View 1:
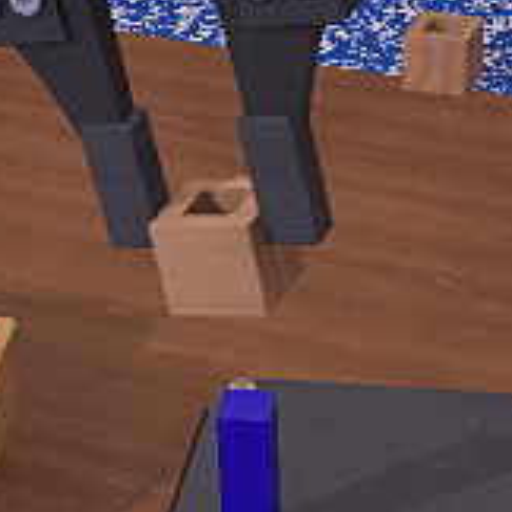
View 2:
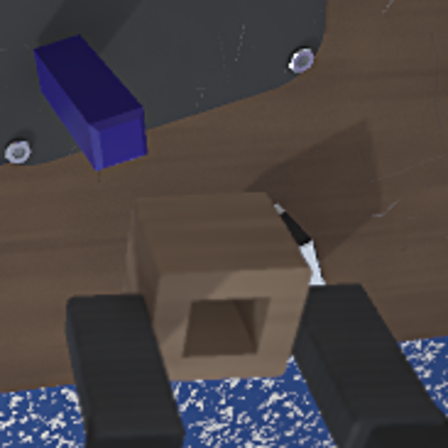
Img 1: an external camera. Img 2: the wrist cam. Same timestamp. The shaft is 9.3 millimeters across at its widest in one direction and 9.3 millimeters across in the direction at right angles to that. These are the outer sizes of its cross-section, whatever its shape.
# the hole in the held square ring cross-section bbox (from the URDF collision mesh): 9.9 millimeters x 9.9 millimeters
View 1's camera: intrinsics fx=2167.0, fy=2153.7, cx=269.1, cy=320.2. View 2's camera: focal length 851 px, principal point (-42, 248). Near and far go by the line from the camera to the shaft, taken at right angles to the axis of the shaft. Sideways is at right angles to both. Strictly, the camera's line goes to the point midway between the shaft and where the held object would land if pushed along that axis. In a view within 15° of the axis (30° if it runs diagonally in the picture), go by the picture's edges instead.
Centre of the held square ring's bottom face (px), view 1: (239, 291)
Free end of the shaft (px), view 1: (246, 400)
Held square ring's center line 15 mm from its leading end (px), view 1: (220, 213)
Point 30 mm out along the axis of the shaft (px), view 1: (240, 254)
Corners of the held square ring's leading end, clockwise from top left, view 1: (211, 266), (308, 264), (270, 316), (169, 317)
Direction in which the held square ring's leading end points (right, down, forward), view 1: [0.21, 0.87, 0.44]
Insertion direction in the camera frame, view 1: [0.03, 0.86, 0.51]
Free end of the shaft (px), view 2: (121, 143)
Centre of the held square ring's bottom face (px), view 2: (191, 247)
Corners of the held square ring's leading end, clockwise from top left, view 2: (132, 196), (268, 190), (245, 294), (121, 300)
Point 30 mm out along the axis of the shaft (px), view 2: (204, 249)
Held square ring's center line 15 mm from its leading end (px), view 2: (220, 317)
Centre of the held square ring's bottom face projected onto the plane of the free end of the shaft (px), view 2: (125, 161)
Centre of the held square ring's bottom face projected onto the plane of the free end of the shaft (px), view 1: (244, 412)
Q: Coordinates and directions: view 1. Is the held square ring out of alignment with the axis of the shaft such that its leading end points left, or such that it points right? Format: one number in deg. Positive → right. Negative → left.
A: 10
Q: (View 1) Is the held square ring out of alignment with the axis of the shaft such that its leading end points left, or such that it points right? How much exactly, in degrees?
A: Right, 10°
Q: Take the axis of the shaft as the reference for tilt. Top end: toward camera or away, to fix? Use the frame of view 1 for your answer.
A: toward
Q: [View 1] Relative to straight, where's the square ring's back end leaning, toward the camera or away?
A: It's leaning away from the camera.
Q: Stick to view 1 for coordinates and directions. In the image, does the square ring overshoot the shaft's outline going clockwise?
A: Yes.
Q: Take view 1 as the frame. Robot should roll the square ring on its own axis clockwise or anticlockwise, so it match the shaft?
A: anticlockwise
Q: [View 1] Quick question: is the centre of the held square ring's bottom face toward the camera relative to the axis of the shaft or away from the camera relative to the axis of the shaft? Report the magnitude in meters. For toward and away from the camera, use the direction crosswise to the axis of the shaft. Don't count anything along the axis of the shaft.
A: Toward, 0.004 m
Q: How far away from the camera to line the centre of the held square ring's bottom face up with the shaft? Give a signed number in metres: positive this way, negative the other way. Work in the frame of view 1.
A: 0.004
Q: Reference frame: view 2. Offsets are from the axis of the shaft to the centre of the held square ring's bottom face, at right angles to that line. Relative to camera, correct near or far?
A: Near
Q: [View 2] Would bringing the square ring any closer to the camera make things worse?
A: No
